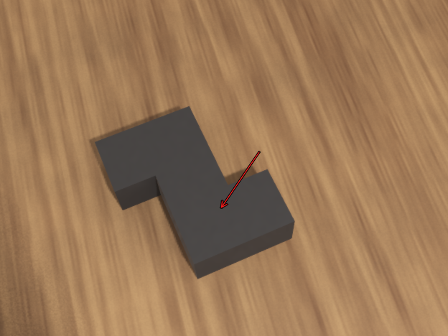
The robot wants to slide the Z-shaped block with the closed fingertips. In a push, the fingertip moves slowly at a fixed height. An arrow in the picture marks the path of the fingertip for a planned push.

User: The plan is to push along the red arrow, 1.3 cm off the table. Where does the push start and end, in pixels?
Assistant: From (259, 151) to (221, 207)

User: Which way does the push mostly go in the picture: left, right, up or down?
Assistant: down

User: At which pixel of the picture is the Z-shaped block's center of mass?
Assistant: (193, 190)

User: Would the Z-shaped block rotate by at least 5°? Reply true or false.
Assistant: true
